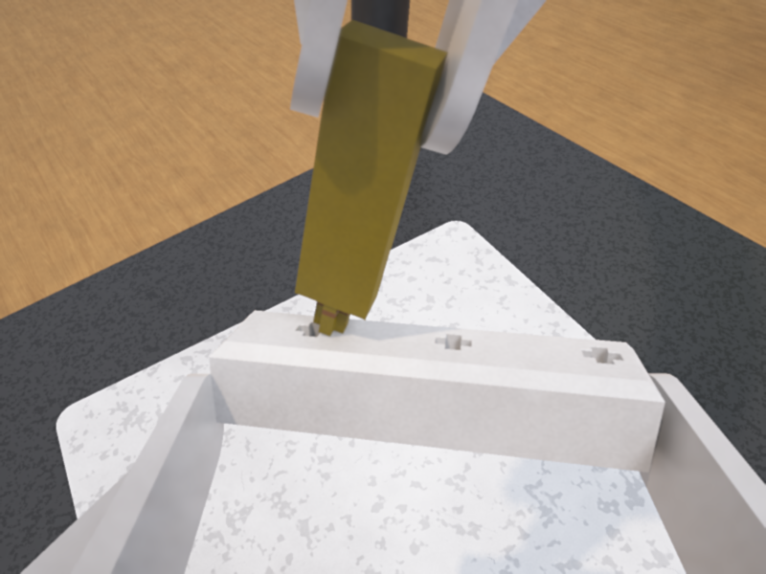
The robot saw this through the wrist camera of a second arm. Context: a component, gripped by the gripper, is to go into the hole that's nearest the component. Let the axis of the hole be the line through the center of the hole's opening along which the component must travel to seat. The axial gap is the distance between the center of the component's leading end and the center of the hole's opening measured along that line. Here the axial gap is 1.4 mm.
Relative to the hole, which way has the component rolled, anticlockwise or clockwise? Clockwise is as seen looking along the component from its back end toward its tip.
clockwise
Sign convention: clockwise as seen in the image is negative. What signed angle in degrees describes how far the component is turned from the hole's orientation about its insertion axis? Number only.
-6
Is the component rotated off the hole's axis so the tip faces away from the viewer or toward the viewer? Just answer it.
away
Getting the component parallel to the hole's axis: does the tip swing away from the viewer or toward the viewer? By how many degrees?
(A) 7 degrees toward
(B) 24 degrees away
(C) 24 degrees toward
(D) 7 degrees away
C
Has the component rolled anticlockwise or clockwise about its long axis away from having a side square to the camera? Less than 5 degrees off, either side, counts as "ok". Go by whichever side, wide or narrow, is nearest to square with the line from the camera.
clockwise
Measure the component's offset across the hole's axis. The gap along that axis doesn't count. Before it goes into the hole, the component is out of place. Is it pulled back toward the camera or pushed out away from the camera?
Pulled back
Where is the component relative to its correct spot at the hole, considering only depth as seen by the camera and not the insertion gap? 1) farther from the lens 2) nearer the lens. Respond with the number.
2
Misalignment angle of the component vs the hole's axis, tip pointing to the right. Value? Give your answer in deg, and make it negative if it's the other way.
-8
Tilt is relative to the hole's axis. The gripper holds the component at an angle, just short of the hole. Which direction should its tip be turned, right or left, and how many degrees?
Right, 8 degrees
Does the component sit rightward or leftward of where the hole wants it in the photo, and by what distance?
Rightward, 3 mm
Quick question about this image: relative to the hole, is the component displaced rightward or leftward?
It's displaced rightward.
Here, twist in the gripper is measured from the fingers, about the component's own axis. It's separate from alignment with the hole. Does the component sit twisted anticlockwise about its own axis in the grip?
no
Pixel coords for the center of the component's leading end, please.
(330, 324)
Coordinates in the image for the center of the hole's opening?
(314, 328)
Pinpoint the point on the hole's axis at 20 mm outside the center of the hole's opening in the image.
(312, 227)
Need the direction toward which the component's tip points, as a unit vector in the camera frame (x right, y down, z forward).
[-0.21, 0.71, 0.67]
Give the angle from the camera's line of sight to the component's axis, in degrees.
43
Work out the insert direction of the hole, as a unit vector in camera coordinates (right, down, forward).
[-0.03, 0.94, 0.35]
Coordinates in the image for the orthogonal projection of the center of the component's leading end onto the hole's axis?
(314, 322)
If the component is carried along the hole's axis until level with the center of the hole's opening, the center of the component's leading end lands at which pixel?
(330, 331)
